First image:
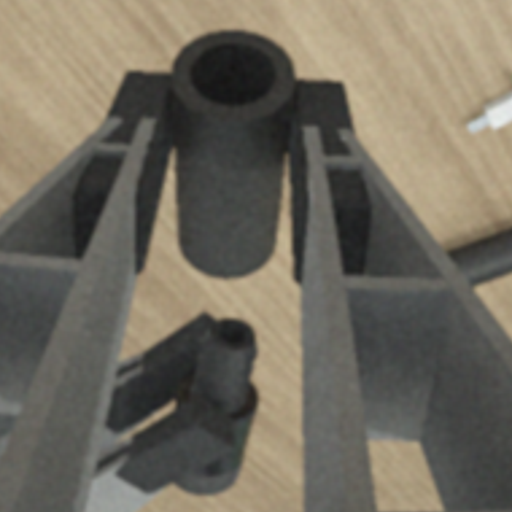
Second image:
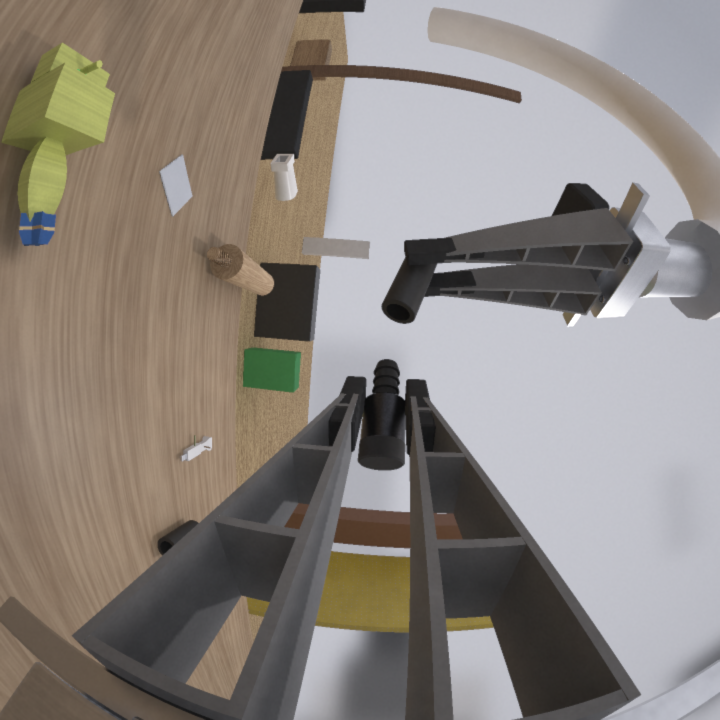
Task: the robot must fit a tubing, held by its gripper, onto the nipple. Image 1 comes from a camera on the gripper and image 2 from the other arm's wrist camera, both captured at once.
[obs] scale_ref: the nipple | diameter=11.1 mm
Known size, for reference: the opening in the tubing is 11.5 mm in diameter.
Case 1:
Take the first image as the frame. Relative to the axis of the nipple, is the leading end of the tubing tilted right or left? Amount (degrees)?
4° right
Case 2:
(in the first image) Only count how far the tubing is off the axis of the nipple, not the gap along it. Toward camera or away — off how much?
4.2 mm toward the camera.
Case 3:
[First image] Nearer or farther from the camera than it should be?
nearer
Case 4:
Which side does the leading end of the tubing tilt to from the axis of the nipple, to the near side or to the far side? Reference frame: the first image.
Far side
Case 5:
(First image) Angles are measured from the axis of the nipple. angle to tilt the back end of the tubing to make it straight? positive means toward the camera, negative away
-19°
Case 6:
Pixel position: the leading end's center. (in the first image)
[227, 237]
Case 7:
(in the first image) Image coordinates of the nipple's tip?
[232, 333]
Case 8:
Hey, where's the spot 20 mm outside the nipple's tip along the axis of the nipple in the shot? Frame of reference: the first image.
[250, 254]
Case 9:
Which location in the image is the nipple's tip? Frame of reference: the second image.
[387, 365]
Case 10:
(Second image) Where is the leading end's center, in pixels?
[397, 312]
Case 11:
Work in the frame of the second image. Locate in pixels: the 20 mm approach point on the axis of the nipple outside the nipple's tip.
[389, 329]
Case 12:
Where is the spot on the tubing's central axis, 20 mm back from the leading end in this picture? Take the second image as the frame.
[411, 282]
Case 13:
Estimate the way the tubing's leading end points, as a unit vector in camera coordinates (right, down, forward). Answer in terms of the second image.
[-0.40, 0.81, -0.43]
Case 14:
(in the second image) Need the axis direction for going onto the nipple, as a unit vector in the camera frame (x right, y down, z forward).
[-0.09, 0.81, -0.58]
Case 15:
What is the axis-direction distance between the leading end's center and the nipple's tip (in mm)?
26.1
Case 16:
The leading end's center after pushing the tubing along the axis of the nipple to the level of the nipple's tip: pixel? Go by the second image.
[396, 358]
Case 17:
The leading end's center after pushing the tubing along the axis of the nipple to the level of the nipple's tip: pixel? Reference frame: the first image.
[206, 344]
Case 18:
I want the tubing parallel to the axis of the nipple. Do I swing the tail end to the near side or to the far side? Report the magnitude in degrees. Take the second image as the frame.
7° to the far side
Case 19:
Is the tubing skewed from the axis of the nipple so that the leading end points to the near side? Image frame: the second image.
No
